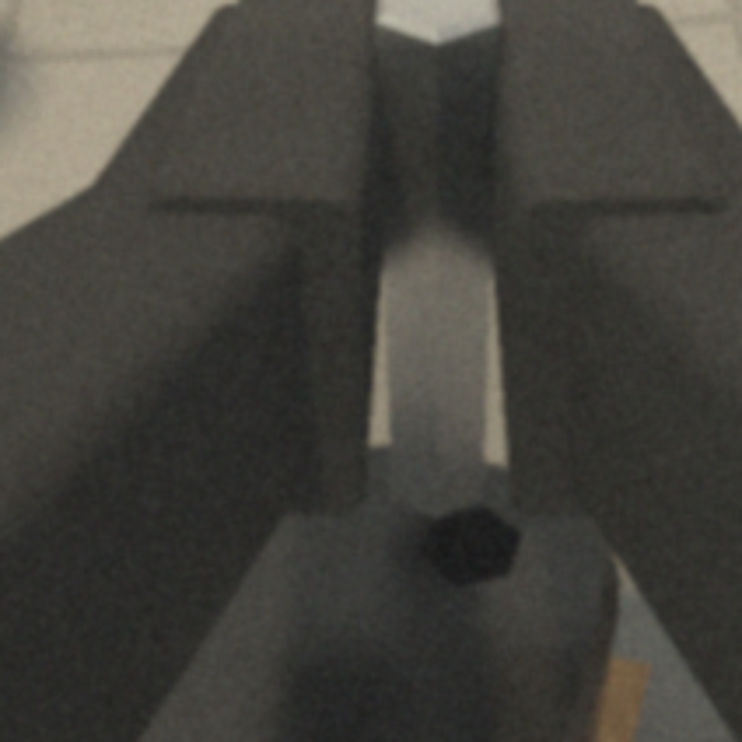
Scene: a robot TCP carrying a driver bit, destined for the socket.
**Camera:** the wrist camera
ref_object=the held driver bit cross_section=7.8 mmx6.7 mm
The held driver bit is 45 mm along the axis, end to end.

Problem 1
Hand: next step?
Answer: Roll the driver bit 16.2 degrees clockwise, as seen from its tail end. Move the driver bit 2.6 mm to the right and 3.0 mm toward the viewer. Then slide it straight in.
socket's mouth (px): (471, 545)
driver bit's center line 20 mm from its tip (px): (437, 300)
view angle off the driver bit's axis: 36.8 degrees
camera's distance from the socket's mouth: 12.1 cm
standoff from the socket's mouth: 4.2 mm
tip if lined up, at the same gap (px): (471, 512)
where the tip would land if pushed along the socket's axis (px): (437, 513)
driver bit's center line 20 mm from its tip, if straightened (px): (437, 297)
